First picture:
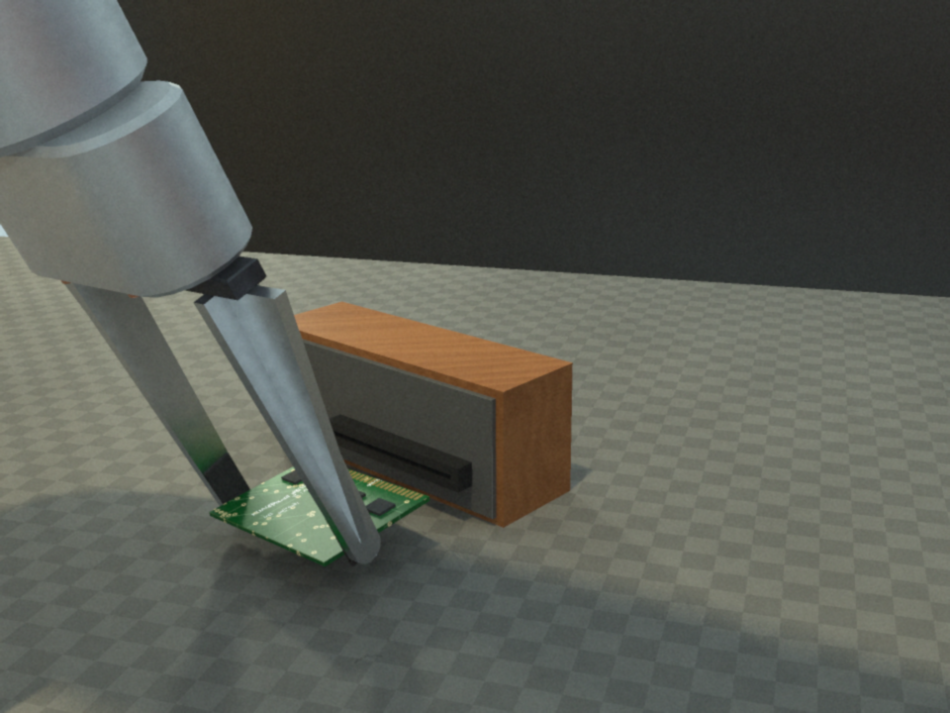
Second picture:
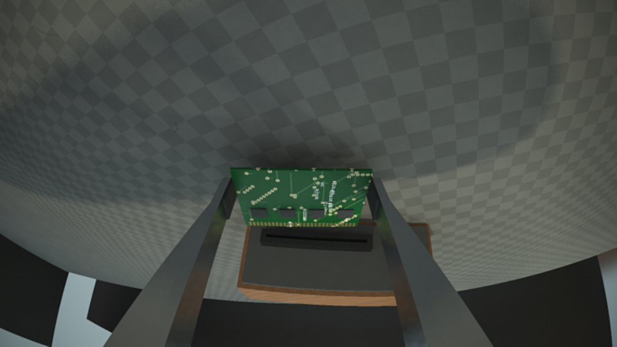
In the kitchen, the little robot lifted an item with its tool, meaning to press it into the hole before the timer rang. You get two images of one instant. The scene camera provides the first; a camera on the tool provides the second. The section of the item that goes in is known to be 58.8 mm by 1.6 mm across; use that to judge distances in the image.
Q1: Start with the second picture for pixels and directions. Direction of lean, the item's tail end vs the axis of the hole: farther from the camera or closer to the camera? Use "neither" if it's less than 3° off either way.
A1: Farther
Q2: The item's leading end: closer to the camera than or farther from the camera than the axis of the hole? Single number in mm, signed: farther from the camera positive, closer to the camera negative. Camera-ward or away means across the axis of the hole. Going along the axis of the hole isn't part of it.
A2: +0.5
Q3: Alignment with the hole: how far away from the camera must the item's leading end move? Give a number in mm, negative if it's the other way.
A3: -0.5
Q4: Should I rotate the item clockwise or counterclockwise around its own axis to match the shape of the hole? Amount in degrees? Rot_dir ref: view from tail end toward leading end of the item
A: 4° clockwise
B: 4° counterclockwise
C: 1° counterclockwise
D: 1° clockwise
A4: A
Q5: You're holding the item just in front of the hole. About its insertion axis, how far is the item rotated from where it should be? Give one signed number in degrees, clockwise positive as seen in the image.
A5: -4°
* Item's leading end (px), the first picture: (368, 477)
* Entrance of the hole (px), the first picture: (388, 454)
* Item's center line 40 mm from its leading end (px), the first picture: (272, 532)
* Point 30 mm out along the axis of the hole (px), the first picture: (322, 482)
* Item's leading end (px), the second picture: (301, 225)
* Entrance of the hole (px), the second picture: (316, 238)
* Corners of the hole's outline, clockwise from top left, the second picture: (267, 233), (366, 239), (366, 242), (266, 236)
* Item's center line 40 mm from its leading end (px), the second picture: (301, 175)
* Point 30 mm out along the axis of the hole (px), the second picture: (318, 215)
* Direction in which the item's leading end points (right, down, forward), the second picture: [-0.02, 0.67, 0.75]
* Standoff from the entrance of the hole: 17.5 mm
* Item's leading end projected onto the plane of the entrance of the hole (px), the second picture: (302, 238)
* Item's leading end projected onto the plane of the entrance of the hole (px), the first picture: (405, 460)
